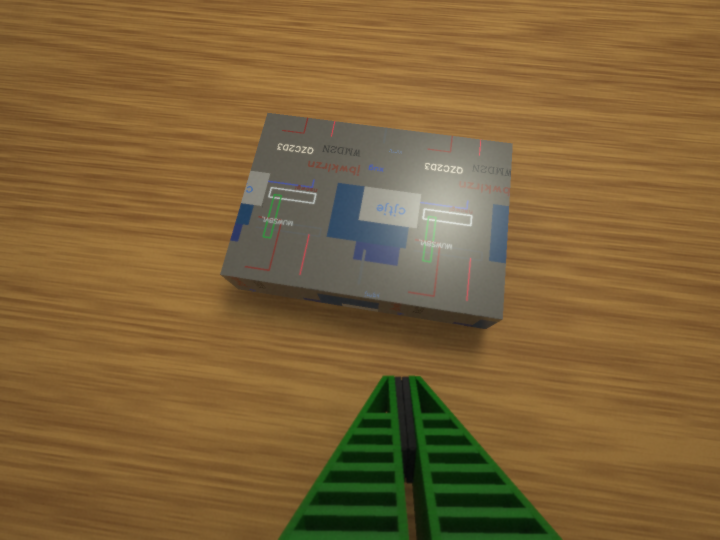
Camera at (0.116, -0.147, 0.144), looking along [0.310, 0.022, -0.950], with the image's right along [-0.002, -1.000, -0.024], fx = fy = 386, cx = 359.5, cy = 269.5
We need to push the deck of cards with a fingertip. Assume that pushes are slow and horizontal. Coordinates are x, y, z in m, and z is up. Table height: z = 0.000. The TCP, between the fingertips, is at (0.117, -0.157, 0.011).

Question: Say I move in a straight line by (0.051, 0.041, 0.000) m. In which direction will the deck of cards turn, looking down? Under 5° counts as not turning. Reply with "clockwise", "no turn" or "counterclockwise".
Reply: clockwise

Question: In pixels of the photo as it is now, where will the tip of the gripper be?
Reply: (283, 247)

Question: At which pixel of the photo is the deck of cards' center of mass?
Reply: (373, 217)

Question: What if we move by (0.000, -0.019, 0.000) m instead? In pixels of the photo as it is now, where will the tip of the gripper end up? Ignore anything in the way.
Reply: (459, 393)
